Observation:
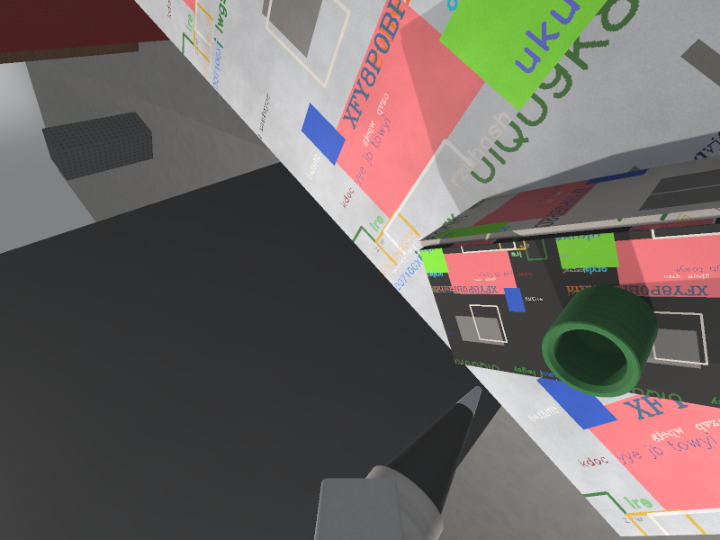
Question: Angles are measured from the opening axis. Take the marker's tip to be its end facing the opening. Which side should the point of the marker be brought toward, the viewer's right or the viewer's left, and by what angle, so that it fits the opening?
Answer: The viewer's right, 4°
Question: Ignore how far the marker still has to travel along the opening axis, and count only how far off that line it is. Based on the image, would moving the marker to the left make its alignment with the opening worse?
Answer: Yes
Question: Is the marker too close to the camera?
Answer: Yes.
